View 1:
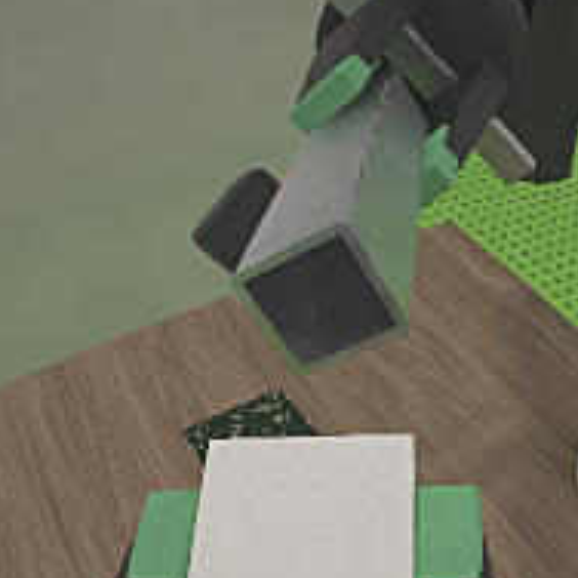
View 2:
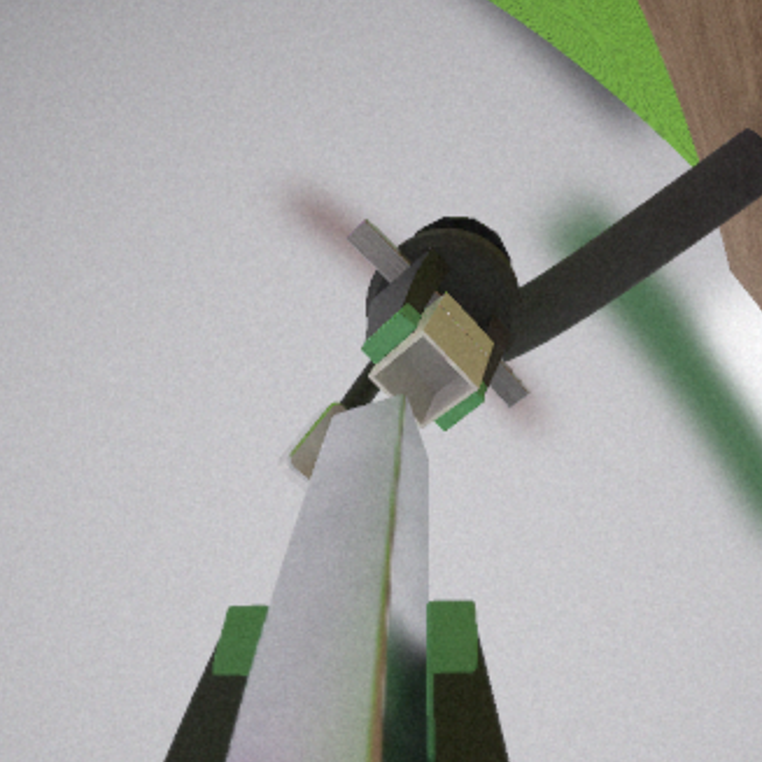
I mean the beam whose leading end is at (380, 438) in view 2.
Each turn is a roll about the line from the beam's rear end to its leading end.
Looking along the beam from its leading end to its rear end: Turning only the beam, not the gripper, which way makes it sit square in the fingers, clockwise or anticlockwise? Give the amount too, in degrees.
anticlockwise, 15 degrees
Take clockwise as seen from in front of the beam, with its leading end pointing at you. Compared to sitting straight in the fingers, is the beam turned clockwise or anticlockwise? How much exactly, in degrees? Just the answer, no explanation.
clockwise, 15 degrees
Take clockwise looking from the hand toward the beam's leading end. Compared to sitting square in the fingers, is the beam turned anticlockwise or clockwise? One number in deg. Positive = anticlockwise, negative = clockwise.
15
